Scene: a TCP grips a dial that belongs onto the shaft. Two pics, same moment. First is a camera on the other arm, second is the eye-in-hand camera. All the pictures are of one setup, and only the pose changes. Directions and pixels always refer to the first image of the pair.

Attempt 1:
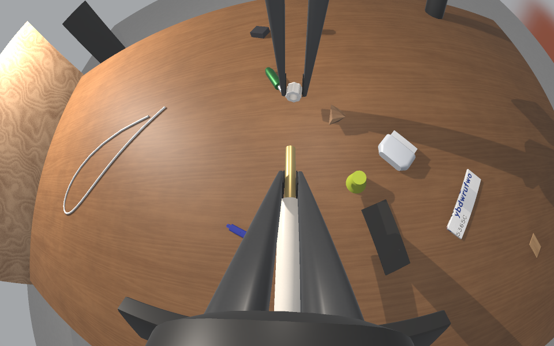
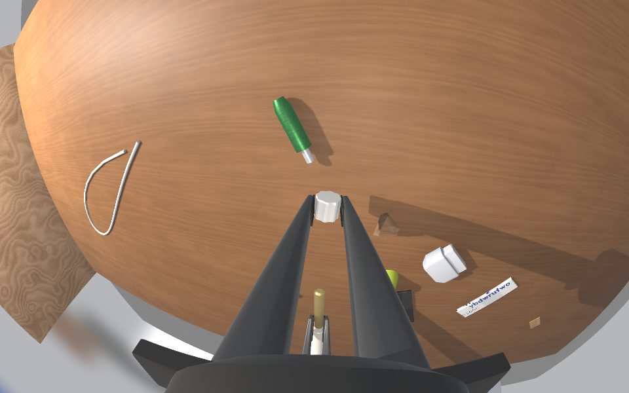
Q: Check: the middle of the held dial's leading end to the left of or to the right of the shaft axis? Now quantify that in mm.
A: 3 mm right
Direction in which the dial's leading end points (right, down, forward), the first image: [-0.15, 0.91, -0.39]

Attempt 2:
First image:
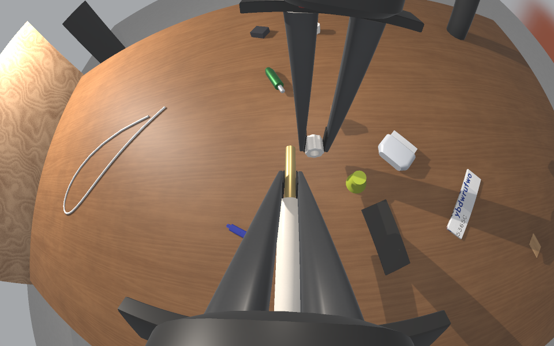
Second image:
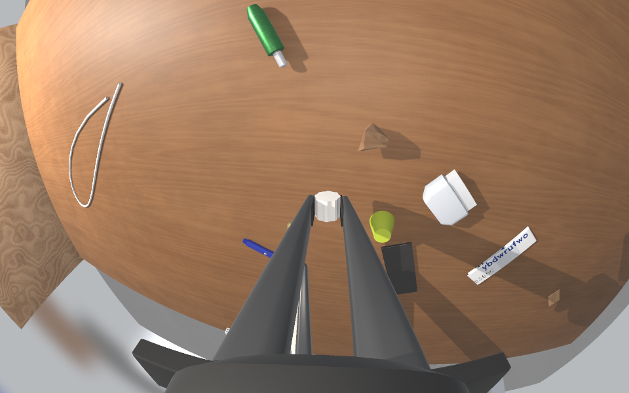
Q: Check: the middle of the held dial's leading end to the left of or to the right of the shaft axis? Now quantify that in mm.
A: 20 mm right
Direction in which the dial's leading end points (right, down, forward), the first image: [0.00, 0.90, -0.43]

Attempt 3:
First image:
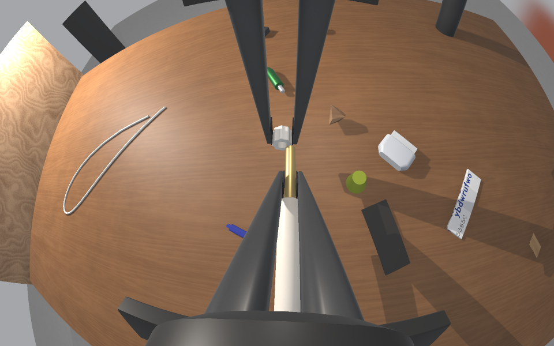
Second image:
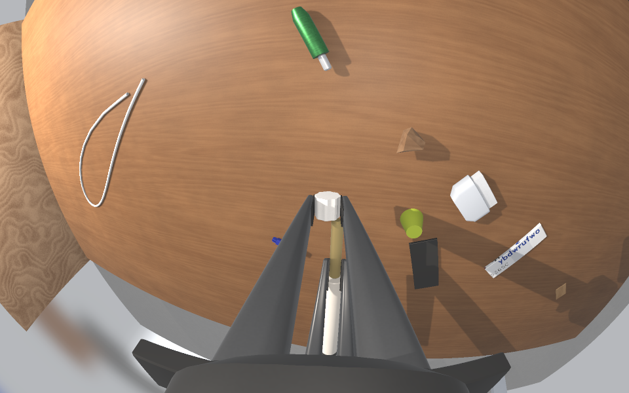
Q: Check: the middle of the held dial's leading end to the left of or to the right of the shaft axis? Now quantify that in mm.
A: 7 mm left
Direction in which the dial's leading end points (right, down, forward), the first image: [-0.03, 0.87, -0.50]
